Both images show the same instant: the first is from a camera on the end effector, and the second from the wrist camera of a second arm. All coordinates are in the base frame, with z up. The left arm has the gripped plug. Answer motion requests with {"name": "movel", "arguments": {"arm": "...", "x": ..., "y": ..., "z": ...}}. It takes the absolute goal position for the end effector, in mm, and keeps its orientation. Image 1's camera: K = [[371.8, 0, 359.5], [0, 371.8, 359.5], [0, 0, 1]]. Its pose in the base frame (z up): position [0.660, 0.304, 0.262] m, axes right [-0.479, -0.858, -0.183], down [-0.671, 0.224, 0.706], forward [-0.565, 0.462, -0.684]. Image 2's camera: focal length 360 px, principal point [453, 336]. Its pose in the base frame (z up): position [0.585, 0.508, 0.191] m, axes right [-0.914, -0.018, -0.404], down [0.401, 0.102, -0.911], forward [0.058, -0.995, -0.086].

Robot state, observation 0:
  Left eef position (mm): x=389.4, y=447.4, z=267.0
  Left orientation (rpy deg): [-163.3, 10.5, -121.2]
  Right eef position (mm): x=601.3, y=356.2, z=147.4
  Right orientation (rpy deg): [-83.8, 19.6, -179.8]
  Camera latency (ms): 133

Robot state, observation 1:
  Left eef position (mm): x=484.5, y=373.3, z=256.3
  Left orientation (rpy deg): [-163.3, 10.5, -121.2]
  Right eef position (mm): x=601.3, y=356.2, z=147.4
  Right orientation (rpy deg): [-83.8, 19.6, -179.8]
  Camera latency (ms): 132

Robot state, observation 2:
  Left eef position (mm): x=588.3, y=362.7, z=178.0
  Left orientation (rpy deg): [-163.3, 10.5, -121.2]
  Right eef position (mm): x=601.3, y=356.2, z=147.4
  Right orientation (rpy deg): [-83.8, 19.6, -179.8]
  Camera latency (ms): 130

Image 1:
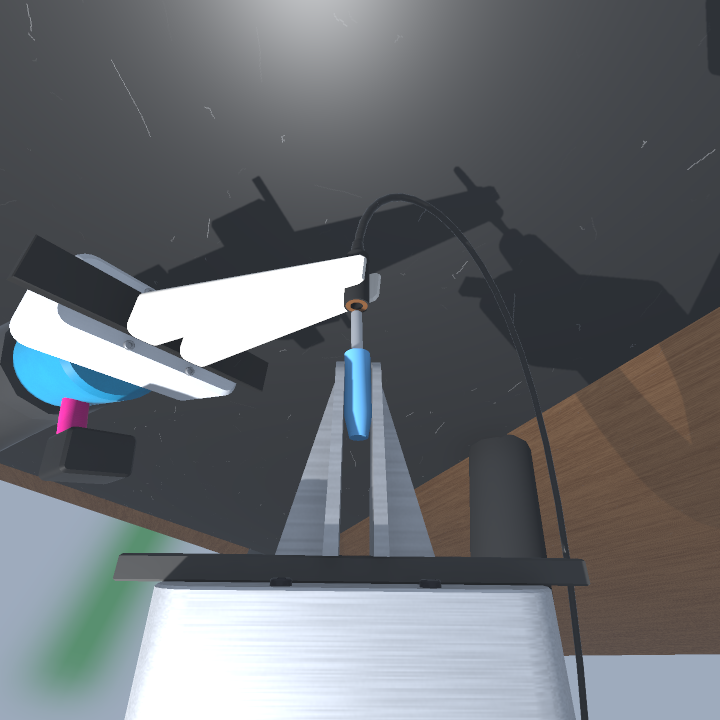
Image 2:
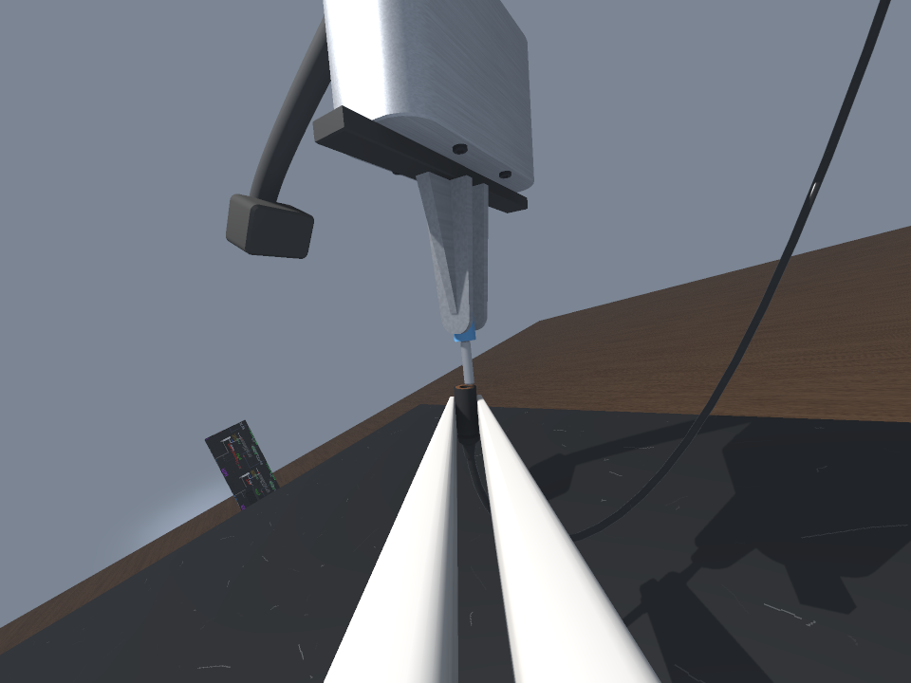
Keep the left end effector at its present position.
{"name": "movel", "arguments": {"arm": "left", "x": 588.3, "y": 362.7, "z": 178.0}}
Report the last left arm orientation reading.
[-163.3, 10.5, -121.2]
